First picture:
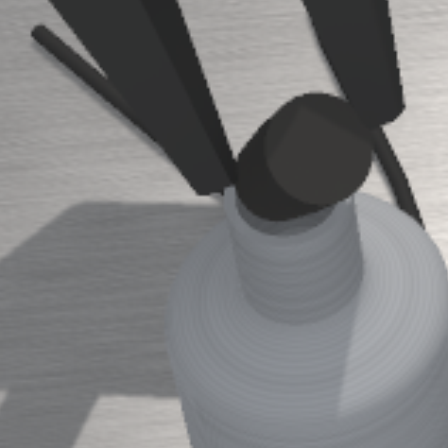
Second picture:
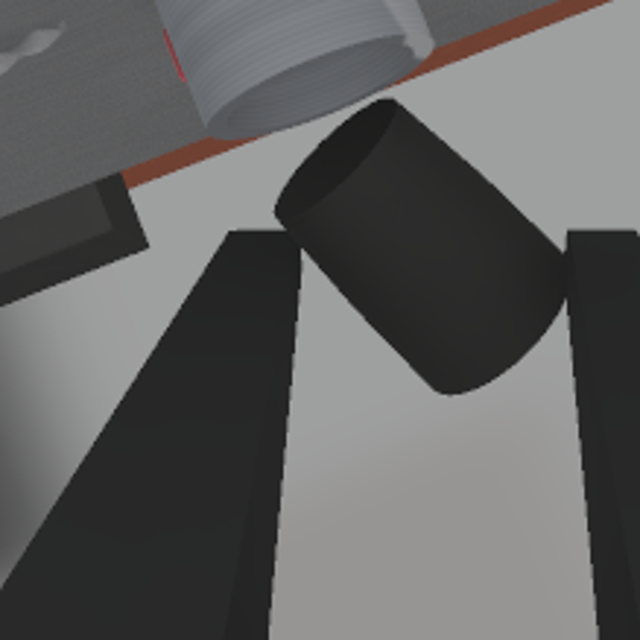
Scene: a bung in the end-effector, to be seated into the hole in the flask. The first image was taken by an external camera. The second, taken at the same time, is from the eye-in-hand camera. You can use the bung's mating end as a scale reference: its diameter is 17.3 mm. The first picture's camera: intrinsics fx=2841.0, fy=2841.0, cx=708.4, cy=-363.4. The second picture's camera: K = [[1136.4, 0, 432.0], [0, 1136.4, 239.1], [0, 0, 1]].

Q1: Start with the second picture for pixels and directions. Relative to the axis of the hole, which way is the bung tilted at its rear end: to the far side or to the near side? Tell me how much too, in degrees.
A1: 26 deg to the far side
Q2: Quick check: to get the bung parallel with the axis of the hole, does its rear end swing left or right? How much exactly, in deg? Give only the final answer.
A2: 22 deg left
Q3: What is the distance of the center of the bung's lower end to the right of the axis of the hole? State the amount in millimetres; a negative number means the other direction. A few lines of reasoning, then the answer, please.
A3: Leading end at x=334, y=157, hole at x=321, y=89
Gap along the axis ≈ 6.0 mm
Pushed straight in, it lands at x=309, y=97
Its miss has a component of 14.2 px left
Scale that way ≈ 11.15 px/mm
Offset = 14.2 / 11.15 = 1.3 mm
Answer: -1.3
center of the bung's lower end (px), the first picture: x=276, y=176
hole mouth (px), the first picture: x=287, y=192
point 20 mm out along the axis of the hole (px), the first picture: x=274, y=120
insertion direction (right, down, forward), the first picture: [0.00, 0.72, 0.69]
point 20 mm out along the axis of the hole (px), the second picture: x=406, y=296
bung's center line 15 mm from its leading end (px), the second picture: x=443, y=266
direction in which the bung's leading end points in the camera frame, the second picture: [-0.66, -0.66, -0.36]
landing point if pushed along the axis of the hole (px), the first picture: x=280, y=197
